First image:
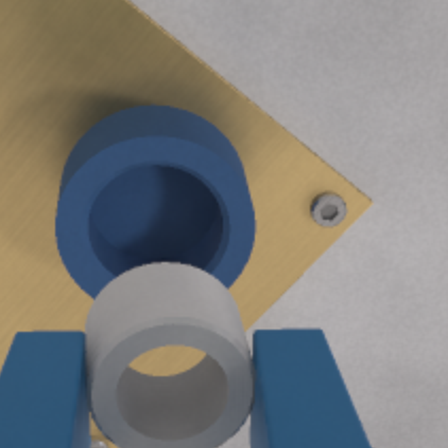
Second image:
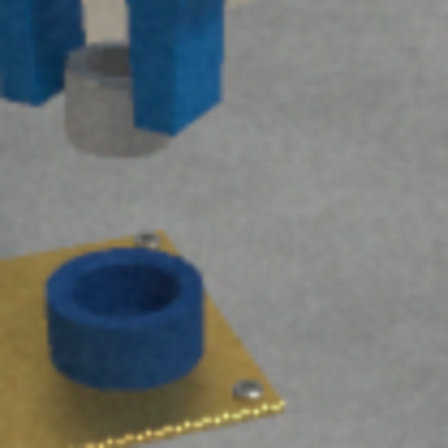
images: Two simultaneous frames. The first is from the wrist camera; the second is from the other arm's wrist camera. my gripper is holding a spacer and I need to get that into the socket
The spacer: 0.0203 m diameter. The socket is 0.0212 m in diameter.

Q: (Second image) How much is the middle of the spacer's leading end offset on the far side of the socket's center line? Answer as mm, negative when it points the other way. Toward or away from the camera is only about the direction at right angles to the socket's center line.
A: 0.5

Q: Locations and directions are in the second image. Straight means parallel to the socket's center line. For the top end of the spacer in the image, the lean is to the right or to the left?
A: right

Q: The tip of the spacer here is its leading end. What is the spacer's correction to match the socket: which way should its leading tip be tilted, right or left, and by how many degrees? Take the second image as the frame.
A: Right, 2 degrees
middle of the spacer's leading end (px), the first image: (163, 332)
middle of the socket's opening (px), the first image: (155, 230)
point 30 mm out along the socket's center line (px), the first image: (160, 325)
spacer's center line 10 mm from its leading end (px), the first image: (169, 373)
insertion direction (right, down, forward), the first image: [-0.04, -0.47, 0.88]
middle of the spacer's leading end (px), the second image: (120, 133)
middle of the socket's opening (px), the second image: (124, 286)
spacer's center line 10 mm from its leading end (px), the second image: (120, 84)
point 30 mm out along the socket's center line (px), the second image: (117, 149)
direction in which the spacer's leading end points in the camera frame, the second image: [-0.05, 0.84, 0.55]
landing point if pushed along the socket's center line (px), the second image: (127, 284)
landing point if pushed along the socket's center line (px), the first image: (157, 226)

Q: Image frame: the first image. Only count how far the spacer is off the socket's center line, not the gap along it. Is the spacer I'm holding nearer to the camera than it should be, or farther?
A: It's nearer than it should be.

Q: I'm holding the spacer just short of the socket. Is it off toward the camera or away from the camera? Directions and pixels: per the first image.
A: It's off toward the camera.
